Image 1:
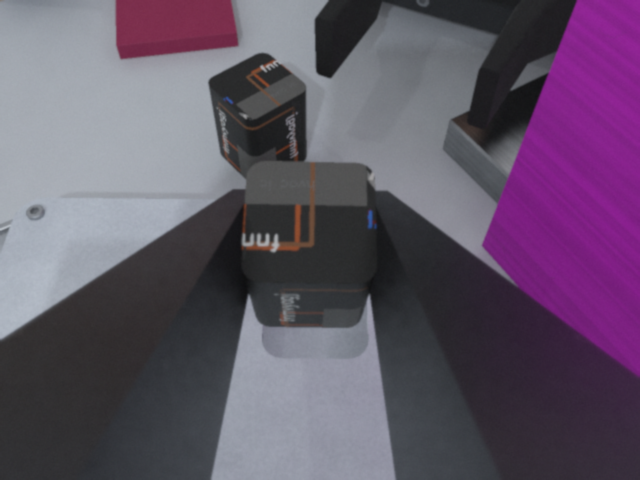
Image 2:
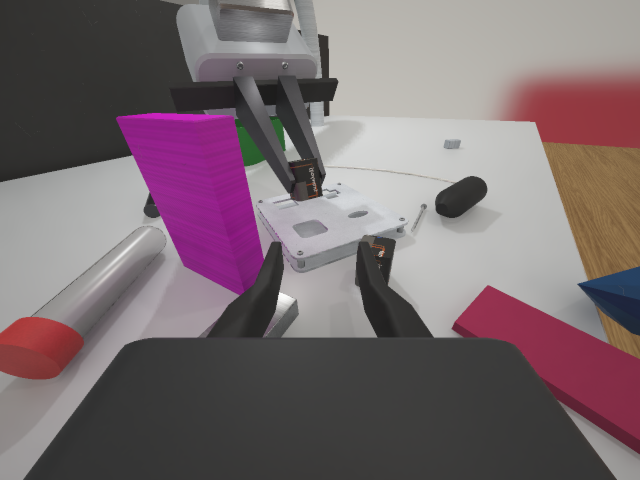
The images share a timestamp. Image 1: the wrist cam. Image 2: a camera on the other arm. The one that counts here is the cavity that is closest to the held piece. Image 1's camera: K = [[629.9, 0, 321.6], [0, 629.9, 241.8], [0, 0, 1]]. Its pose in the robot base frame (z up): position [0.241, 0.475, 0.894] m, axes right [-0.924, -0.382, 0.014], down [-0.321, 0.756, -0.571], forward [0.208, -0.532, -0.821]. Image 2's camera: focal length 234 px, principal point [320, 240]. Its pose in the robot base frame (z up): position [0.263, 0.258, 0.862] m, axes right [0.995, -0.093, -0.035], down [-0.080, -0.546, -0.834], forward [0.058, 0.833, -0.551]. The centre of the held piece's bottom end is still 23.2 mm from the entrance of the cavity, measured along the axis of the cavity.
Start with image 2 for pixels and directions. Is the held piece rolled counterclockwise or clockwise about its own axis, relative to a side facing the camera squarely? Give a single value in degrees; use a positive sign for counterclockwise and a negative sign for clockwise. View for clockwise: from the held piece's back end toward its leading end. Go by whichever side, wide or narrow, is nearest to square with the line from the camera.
21.4

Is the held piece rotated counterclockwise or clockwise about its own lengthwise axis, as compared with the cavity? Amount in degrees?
0.0 degrees

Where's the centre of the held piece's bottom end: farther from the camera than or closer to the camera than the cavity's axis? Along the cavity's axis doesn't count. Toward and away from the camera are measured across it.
Farther

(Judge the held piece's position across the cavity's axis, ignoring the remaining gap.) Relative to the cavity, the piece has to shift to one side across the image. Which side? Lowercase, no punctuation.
right

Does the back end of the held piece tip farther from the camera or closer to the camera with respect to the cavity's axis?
Farther
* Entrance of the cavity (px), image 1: [315, 310]
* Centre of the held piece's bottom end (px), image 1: [309, 276]
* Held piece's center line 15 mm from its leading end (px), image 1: [309, 246]
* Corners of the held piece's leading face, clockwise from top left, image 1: [259, 226], [361, 228], [362, 328], [254, 326]
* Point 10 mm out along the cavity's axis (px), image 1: [315, 287]
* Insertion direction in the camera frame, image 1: [-0.01, 0.57, 0.82]
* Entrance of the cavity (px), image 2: [310, 228]
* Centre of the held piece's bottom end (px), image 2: [306, 197]
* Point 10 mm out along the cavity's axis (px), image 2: [309, 216]
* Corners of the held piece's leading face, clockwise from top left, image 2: [289, 198], [312, 192], [324, 195], [299, 202]
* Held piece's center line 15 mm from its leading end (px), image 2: [302, 176]
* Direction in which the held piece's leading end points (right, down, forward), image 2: [0.15, 0.92, 0.37]
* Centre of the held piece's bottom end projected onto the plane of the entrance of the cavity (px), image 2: [308, 224]
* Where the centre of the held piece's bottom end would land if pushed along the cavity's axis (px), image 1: [309, 332]

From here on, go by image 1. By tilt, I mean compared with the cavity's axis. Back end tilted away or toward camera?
toward

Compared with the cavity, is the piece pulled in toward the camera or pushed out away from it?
Pulled in

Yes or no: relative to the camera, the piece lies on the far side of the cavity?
No
